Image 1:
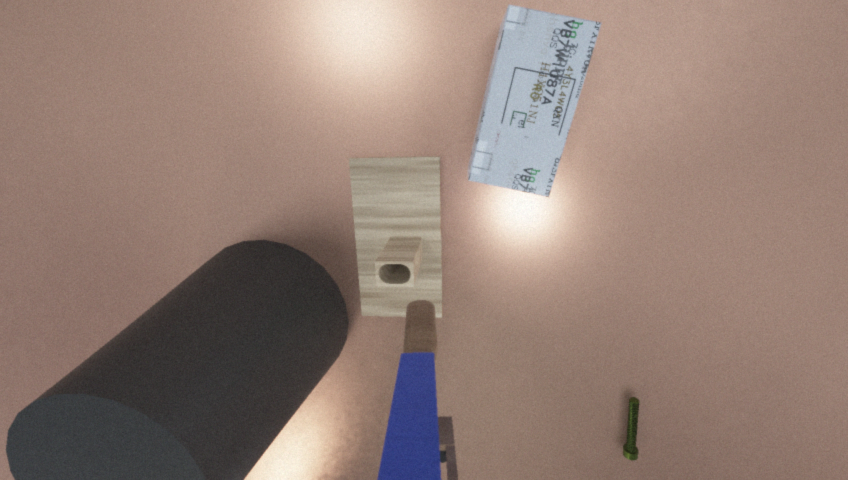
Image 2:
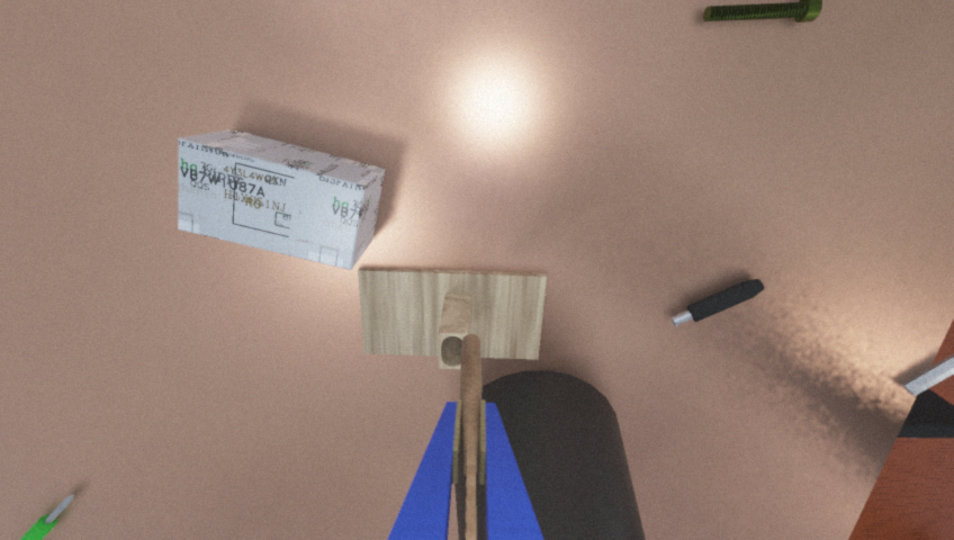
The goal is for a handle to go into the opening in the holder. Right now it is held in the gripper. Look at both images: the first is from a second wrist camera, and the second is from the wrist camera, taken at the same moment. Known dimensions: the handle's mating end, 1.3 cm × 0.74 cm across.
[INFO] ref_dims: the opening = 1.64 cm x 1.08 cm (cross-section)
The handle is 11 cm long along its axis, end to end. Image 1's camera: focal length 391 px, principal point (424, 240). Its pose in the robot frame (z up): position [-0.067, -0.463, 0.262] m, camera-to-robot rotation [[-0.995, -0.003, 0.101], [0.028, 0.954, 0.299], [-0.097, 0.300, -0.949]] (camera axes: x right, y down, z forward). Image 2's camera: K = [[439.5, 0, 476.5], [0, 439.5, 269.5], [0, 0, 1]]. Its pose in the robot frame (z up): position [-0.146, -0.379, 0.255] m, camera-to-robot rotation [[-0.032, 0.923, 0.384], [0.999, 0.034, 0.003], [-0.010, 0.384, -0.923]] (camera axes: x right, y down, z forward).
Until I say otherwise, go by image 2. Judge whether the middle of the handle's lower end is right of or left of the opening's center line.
Right
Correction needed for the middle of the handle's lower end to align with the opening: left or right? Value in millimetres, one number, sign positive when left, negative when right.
8
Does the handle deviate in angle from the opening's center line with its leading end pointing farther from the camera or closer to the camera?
Farther
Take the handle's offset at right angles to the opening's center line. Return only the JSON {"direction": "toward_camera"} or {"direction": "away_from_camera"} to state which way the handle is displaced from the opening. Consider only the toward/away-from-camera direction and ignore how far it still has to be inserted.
{"direction": "toward_camera"}
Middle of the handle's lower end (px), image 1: (420, 304)
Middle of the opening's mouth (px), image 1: (394, 274)
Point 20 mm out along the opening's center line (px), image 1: (387, 290)
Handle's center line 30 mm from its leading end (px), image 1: (420, 340)
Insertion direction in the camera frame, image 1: [0.10, -0.30, 0.95]
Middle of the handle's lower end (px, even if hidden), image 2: (471, 343)
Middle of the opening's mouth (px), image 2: (452, 351)
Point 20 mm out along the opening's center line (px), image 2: (450, 377)
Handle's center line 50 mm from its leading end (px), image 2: (470, 417)
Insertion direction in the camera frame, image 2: [0.01, -0.38, 0.92]
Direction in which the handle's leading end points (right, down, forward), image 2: [-0.01, -0.29, 0.96]
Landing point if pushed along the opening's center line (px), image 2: (471, 324)
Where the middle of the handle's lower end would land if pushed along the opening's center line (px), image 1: (424, 289)
